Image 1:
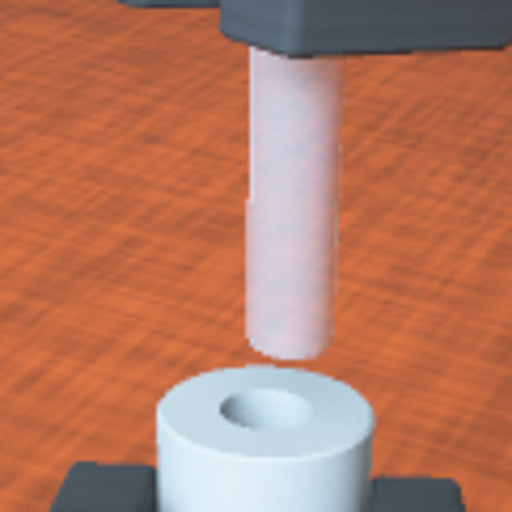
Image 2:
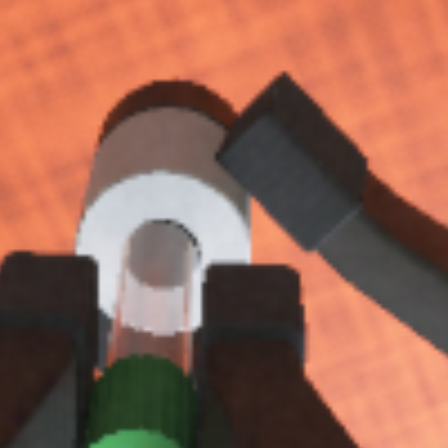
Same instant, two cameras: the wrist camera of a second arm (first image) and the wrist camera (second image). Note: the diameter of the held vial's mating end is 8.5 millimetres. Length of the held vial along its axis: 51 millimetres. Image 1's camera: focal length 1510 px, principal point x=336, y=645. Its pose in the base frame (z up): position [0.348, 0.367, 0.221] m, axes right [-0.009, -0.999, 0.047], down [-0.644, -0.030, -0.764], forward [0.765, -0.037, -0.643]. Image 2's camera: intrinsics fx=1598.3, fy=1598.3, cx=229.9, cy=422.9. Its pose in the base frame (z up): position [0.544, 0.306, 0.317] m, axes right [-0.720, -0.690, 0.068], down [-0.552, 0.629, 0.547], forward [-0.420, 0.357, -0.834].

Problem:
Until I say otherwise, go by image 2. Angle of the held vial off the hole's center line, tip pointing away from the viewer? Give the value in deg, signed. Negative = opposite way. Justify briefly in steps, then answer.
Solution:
If it were straight, the held vial would be seen about 23° from end-on
It's seen about 24° from end-on
Its tail end leans 24 - 23 = 1° away from the viewer, so its tip points toward the viewer
Final answer: -1

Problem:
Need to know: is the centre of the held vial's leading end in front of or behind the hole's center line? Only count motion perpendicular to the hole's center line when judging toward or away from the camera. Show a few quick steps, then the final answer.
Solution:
Image 2: tip at x=159, y=251, hole at x=162, y=254
Image 1: tip at x=290, y=343, hole at x=266, y=409
Let g be the gap along the axis, d the offset away from image 2's camera, and s the offset to the right in image 2
s ≈ -0.4 mm
In image 2 it looks -0.3 mm out along the axis: 0.39 g + 0.92 d = -0.3
In image 1 it looks 6.5 mm out along the axis: 0.9 g - 0.25 d - 0.35 s = 6.5
Solving: g = 6.2 mm, d = -3.0 mm
Final answer: In front
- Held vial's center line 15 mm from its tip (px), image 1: x=294, y=193
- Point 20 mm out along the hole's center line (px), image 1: x=270, y=211
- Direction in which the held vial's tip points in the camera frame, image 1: [-0.04, 0.82, 0.57]
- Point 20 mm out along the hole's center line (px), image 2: x=154, y=325
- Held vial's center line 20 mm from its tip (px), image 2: x=151, y=326
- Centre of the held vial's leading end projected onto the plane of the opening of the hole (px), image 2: x=161, y=231
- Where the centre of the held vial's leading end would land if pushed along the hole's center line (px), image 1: x=288, y=401
